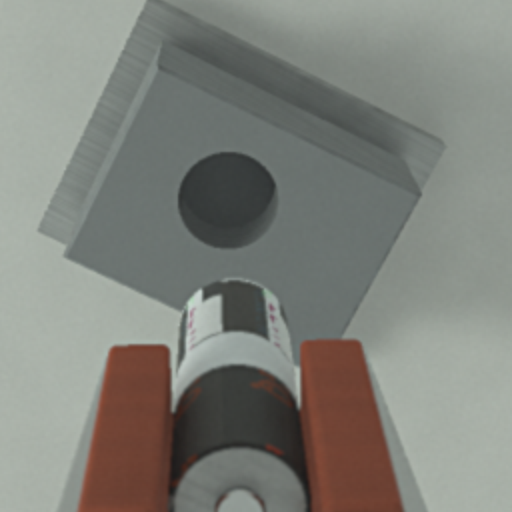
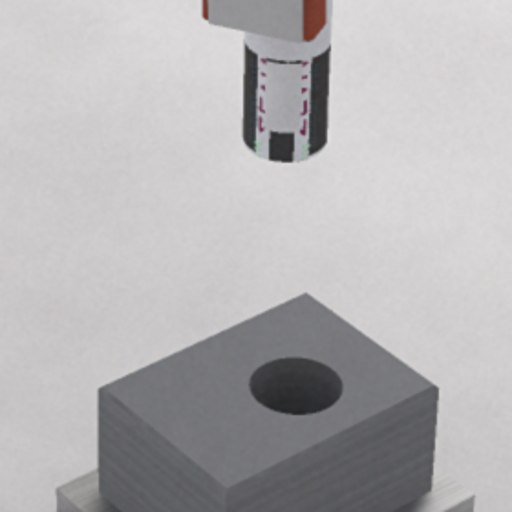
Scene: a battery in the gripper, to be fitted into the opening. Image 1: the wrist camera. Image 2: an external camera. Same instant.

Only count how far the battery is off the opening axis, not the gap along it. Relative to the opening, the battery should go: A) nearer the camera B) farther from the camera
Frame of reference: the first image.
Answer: A
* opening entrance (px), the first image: (228, 201)
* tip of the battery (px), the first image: (233, 329)
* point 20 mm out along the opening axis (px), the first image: (228, 235)
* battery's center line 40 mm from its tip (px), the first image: (238, 463)
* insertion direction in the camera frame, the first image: [0.01, -0.31, 0.95]
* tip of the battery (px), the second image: (284, 141)
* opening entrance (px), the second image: (296, 385)
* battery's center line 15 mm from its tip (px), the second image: (287, 64)
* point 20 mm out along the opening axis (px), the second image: (299, 294)
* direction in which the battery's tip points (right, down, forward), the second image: [0.01, 0.85, 0.52]
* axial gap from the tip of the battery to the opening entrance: 50.9 mm
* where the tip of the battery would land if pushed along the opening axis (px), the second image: (276, 381)
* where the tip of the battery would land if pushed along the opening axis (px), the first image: (230, 221)
